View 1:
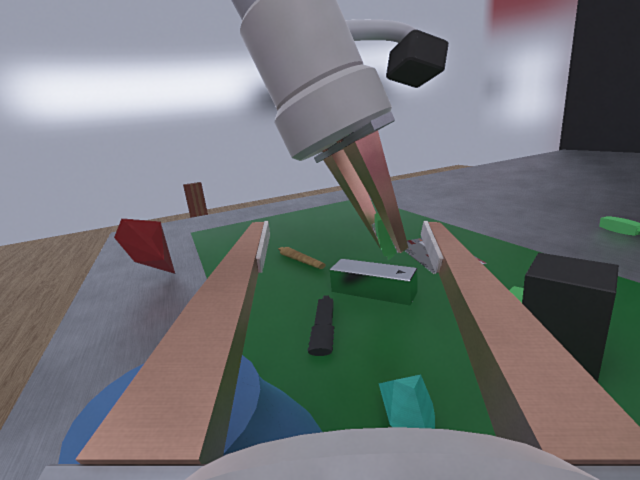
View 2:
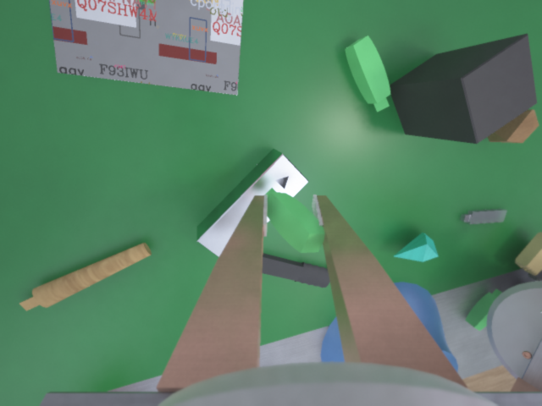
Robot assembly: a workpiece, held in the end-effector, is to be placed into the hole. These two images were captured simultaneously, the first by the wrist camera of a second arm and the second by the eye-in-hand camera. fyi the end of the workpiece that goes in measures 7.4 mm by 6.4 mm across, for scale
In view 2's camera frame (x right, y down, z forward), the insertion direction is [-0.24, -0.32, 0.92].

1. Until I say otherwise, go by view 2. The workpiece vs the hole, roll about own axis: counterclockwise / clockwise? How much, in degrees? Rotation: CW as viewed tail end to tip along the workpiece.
Counterclockwise, 30°
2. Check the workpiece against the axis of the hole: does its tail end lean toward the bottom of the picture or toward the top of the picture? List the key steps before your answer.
Tip at (269, 194)
30 mm back along its center line: (299, 227)
If it were straight, that would be at (285, 214)
The difference has a component of 15.6 px toward the bottom of the picture
At about 2.14 px/mm, that's 15.6 / 2.14 = 7.3 mm
Its tail end leans asin(7.3 / 30) = 14° that way, so its tip points toward the top of the picture
Answer: Down
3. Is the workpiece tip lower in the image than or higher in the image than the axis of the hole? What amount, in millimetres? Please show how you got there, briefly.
Tip at (269, 194), hole at (282, 182)
Gap along the axis ≈ 9.9 mm
Pushed straight in, it lands at (265, 189)
Its miss has a component of 6.0 px toward the bottom of the picture
Scale that way ≈ 1.73 px/mm
Offset = 6.0 / 1.73 = 3.5 mm
Answer: Lower, 3.5 mm
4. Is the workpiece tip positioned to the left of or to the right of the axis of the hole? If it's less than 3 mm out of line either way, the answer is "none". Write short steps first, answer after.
Tip at (269, 194), hole at (282, 182)
Gap along the axis ≈ 9.9 mm
Pushed straight in, it lands at (265, 189)
Its miss has a component of 17.8 px left
Scale that way ≈ 1.74 px/mm
Offset = 17.8 / 1.74 = 10.2 mm
Answer: Left
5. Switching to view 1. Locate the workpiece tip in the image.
(389, 257)
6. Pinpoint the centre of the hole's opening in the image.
(400, 272)
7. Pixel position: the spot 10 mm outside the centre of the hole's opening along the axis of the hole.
(400, 260)
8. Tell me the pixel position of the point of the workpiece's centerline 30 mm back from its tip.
(384, 227)
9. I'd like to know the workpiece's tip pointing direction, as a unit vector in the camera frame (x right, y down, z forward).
[0.24, 0.78, 0.58]
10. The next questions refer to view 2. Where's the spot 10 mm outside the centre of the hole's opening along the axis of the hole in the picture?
(288, 186)
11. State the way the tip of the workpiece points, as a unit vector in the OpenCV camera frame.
[-0.45, -0.51, 0.73]
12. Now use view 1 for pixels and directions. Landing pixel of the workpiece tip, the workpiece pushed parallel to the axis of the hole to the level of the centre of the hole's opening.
(389, 268)
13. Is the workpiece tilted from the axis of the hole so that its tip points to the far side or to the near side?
Far side
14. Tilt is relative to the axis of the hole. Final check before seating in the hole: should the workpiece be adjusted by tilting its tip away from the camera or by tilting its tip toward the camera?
It should be adjusted by tilting its tip 19° toward the camera.
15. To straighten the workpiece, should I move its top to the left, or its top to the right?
Top to the right
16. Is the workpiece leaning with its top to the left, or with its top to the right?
Top to the left
